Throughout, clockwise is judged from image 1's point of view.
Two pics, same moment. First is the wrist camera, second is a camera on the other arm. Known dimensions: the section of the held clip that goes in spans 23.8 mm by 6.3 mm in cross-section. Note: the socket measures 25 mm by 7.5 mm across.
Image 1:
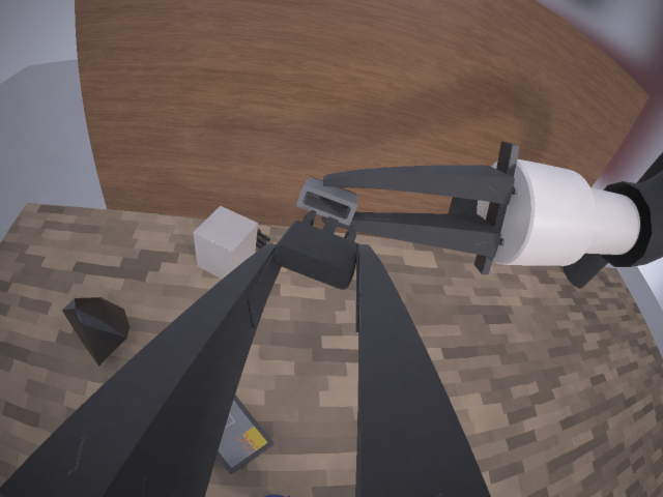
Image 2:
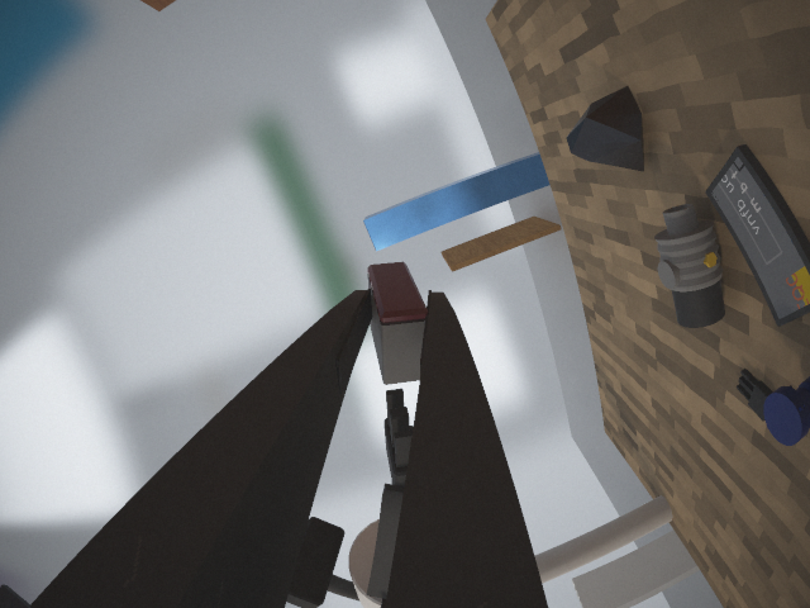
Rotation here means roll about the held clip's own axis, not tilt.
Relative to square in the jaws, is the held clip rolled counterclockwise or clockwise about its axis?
Clockwise
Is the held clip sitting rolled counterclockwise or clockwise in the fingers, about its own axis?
Clockwise
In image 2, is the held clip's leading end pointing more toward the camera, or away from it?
Toward
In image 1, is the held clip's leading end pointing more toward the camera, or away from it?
Away
